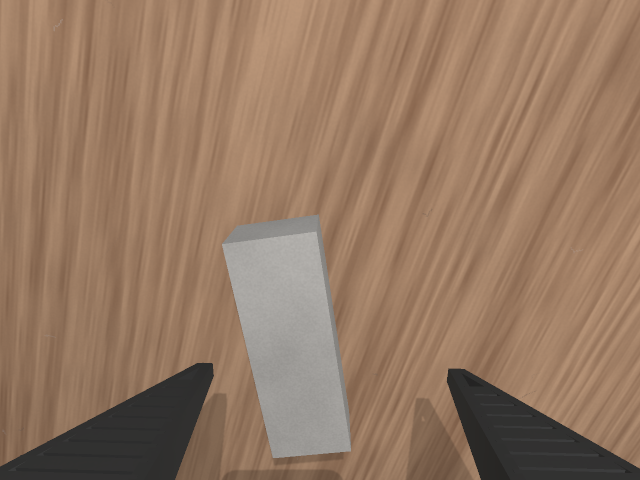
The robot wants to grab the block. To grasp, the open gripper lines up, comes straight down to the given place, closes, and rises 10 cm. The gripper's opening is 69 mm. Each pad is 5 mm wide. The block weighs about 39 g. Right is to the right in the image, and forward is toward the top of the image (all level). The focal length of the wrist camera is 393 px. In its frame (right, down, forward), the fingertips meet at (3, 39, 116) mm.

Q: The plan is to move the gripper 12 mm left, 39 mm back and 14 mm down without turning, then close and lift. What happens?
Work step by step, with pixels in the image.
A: Open fingertips: (201, 435) and (392, 441)
Their height above the table: 15 mm
Way in: clear.
The fingers overlap it by 4 mm from their tips.
Width at the pads: 27 mm
Once gripped, the pads press on it head-on.
Weight: about 39 g
Center of mass: (295, 340), 38 mm horizontally from the middle of where it's gripped
The pads can hold that.
Answer: It's held firmly, and lifts cleanly.
